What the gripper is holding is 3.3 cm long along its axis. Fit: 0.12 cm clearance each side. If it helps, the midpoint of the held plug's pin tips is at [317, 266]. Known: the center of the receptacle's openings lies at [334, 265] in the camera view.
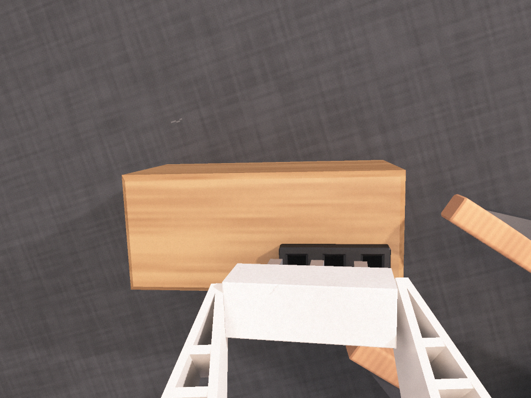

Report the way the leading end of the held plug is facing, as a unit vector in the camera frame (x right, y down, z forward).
[0.19, -0.16, 0.97]
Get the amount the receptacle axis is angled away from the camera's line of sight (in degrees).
17.9
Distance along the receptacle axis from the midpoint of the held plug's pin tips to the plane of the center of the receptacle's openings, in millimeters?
14.2 mm
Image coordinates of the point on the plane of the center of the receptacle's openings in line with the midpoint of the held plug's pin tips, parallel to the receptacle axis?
[317, 252]
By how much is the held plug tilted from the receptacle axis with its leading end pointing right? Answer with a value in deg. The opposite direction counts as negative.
+4.5
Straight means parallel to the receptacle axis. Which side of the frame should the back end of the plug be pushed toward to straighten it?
Right
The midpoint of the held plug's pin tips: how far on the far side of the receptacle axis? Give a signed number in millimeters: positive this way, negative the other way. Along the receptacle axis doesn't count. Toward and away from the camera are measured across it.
-4.6
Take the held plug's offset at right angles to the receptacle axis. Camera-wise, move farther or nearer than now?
Farther
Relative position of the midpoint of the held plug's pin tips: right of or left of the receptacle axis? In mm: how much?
4.9 mm left
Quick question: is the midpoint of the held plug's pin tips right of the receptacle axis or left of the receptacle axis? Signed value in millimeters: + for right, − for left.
-4.9
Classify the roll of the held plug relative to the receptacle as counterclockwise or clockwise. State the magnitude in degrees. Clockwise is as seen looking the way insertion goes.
0.1 degrees counterclockwise
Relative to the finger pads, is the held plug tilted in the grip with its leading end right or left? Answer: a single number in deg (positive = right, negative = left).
+11.1
